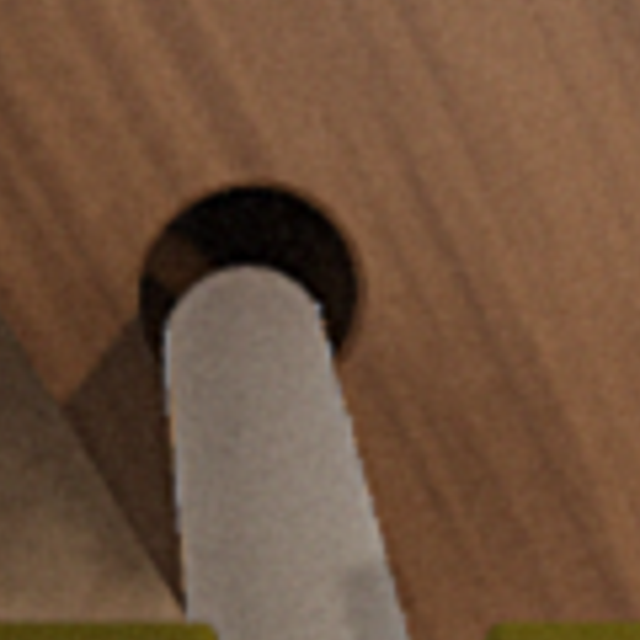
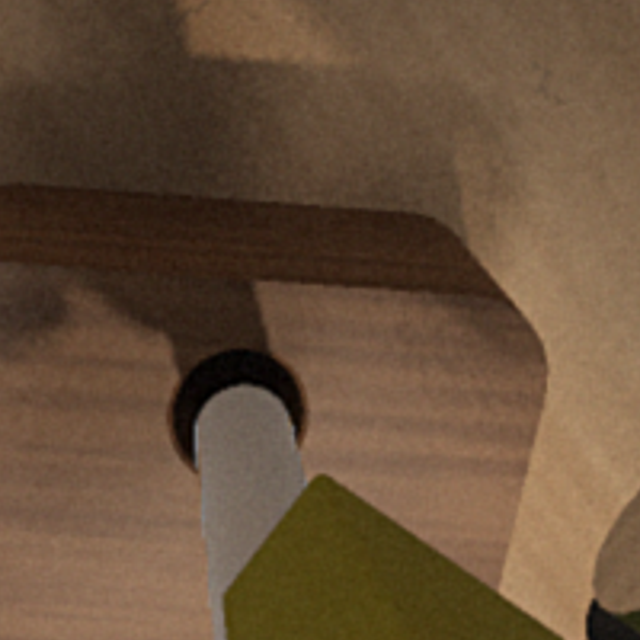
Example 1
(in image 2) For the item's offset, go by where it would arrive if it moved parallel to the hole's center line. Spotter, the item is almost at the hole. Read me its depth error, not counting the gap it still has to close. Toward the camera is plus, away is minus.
+0.7 mm

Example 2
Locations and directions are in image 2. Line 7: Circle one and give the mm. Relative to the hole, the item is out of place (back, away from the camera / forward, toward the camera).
Forward, toward the camera, 0.7 mm

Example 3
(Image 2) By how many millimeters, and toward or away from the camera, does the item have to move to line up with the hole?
0.7 mm away from the camera.
